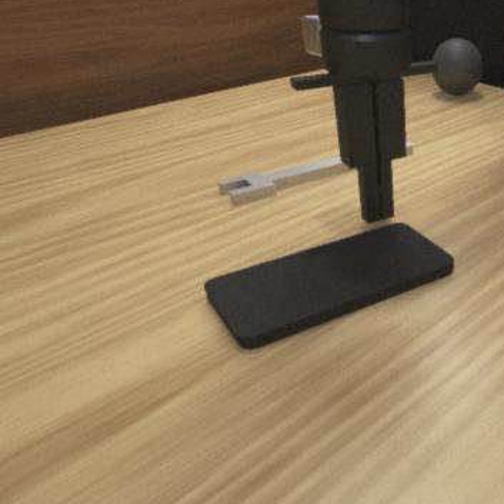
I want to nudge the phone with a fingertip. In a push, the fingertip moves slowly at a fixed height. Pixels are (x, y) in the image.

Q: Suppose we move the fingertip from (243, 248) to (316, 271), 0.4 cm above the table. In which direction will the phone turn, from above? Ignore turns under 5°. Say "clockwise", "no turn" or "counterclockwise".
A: no turn
